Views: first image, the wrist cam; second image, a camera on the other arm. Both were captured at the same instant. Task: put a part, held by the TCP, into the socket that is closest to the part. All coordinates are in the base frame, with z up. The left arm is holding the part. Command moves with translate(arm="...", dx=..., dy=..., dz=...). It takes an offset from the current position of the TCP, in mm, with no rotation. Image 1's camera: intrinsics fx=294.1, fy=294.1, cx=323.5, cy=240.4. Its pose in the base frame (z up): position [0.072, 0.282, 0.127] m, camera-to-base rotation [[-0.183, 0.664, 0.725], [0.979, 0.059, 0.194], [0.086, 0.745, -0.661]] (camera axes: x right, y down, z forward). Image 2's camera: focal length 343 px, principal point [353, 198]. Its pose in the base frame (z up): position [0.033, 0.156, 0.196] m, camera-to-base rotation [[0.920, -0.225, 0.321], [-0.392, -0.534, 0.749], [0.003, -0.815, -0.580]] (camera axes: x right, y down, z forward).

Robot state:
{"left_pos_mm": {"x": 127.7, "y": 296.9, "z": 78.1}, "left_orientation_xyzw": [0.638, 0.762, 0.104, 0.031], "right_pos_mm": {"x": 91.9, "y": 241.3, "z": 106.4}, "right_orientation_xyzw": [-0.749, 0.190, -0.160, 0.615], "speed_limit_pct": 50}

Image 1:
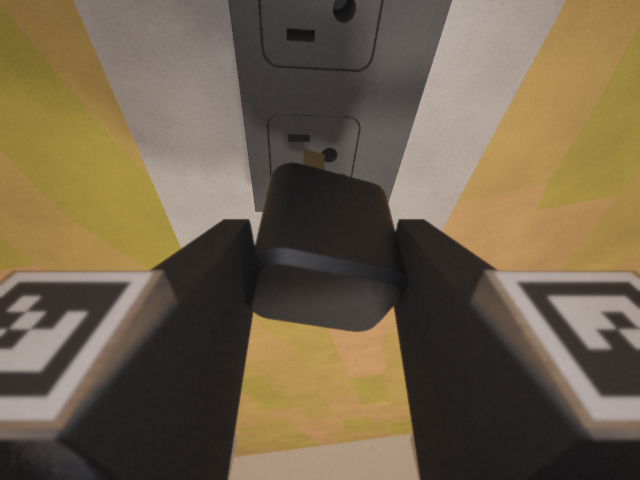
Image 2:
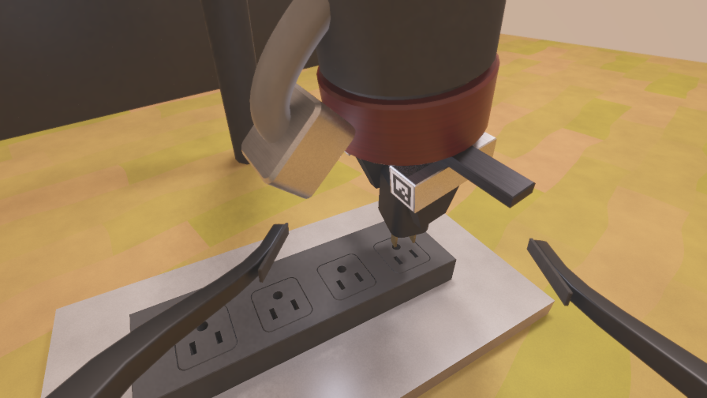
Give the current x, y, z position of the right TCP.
{"x": 91.9, "y": 241.3, "z": 106.4}
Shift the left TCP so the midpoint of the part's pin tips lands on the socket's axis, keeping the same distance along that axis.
translate(arm="left", dx=0.8, dy=-2.8, dz=0.0)
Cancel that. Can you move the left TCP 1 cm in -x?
translate(arm="left", dx=-10.0, dy=0.0, dz=0.0)
